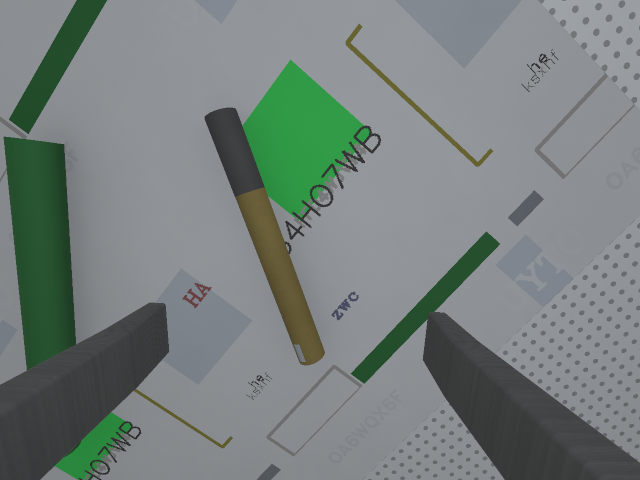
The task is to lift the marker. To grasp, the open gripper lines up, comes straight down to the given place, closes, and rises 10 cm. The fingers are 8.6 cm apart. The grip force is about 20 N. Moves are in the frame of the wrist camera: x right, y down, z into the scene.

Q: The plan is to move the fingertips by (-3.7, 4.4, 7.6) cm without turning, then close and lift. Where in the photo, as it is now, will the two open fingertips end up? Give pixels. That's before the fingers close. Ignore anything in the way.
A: (172, 362) and (316, 367)

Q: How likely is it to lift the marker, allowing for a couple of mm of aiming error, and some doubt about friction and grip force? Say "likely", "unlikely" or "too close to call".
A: unlikely

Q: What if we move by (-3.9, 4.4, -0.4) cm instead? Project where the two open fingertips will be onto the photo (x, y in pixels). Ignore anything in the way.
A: (39, 468) and (308, 476)

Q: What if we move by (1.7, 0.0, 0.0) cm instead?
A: (218, 328) and (476, 337)

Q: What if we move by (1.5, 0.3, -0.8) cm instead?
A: (201, 346) and (482, 355)

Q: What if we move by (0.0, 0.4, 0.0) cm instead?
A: (167, 342) and (425, 350)

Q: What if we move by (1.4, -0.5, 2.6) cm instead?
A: (232, 296) and (435, 303)

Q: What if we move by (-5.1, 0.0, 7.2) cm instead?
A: (145, 290) and (292, 295)

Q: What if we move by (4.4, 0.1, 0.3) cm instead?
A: (300, 330) and (550, 338)

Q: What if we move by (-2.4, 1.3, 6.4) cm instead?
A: (185, 315) and (340, 320)
